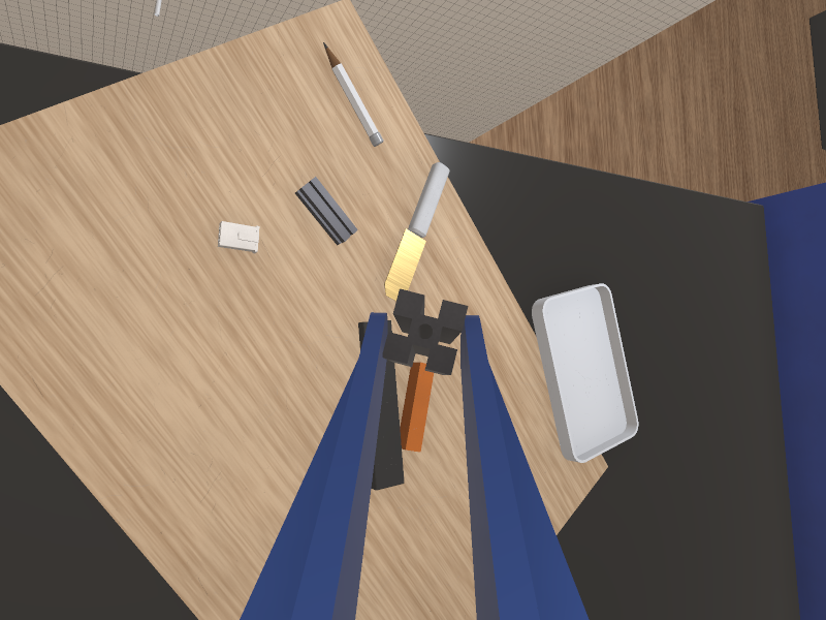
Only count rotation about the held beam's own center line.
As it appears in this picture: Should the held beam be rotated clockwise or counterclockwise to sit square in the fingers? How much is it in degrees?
counterclockwise, 13°
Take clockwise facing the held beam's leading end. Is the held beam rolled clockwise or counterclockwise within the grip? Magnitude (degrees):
counterclockwise, 13°
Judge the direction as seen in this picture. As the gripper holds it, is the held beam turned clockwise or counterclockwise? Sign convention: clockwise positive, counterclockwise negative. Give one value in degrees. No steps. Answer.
13
